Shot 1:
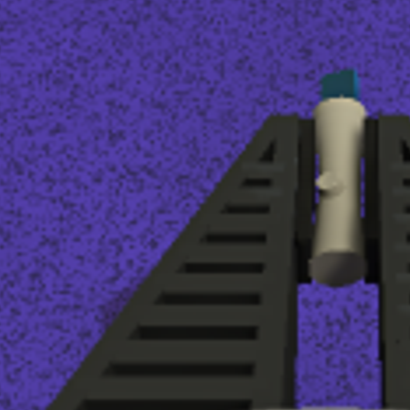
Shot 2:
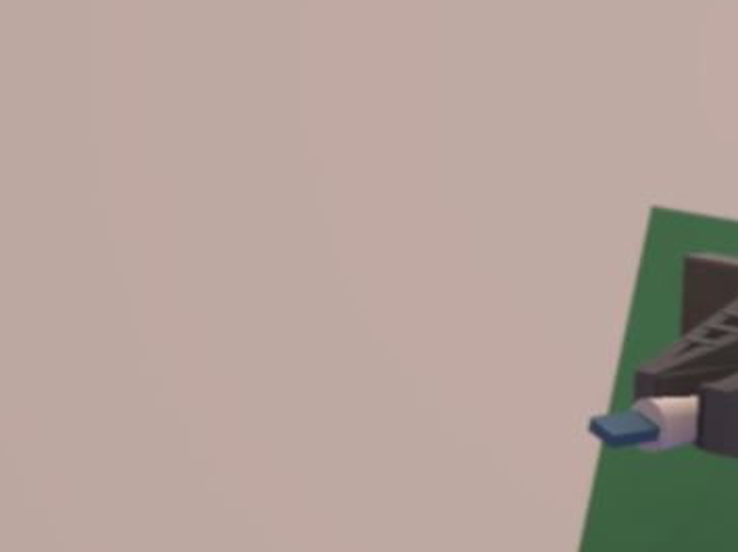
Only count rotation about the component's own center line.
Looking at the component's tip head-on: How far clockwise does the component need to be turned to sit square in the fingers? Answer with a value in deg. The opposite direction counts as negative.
-18

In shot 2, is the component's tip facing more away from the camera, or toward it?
toward
